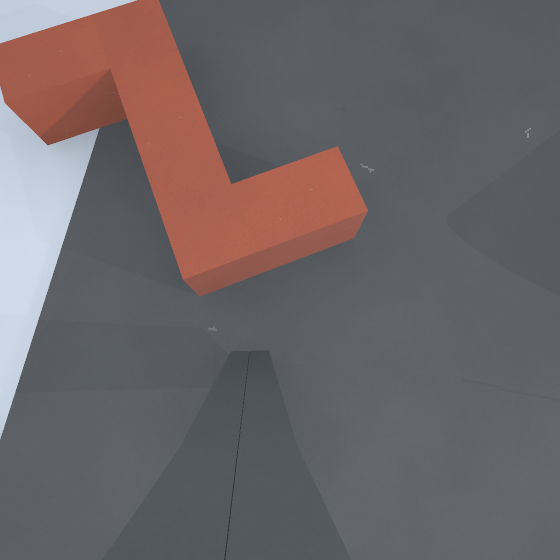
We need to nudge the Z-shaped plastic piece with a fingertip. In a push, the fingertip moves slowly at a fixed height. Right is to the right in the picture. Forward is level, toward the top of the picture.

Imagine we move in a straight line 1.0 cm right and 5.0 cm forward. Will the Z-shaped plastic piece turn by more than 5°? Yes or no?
Yes

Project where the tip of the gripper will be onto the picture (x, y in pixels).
(281, 224)

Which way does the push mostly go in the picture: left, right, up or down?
up

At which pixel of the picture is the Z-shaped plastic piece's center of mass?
(178, 145)

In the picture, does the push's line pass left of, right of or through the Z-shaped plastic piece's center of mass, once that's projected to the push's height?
Right of it
